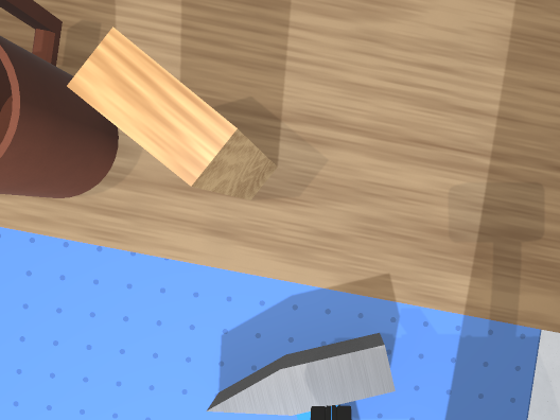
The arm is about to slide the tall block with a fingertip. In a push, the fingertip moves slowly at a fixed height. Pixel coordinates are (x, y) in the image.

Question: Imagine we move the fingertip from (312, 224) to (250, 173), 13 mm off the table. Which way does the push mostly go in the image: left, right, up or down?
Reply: left

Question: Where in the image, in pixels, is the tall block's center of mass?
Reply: (200, 137)

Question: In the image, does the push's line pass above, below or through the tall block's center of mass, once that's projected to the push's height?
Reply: Through it

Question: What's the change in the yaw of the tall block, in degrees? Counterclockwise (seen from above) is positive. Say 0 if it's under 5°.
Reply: 0
